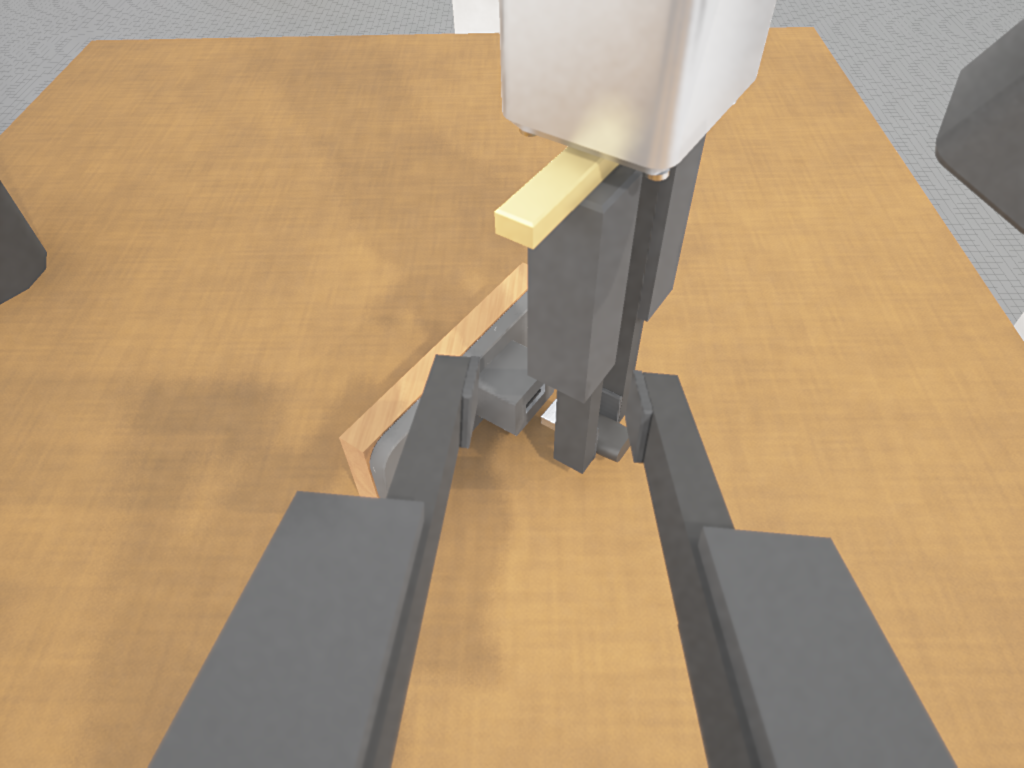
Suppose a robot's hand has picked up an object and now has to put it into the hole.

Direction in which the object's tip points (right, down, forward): [-0.82, -0.41, 0.41]
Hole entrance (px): [535, 398]

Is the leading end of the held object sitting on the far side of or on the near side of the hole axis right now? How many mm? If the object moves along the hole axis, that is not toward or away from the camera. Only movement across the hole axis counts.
4 mm to the far side

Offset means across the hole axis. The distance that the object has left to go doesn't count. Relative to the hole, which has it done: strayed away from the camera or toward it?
away
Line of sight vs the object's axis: 69.4 degrees

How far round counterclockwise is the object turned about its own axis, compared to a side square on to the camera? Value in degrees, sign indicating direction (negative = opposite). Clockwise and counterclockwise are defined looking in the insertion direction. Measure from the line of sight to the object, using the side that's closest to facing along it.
-33.8
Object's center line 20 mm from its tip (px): [598, 433]
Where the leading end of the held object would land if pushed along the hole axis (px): [537, 402]
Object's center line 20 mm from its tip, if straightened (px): [598, 433]
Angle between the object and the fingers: 87.5 degrees
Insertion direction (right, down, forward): [-0.82, -0.42, 0.39]
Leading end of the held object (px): [550, 409]
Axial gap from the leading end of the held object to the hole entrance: 5 mm
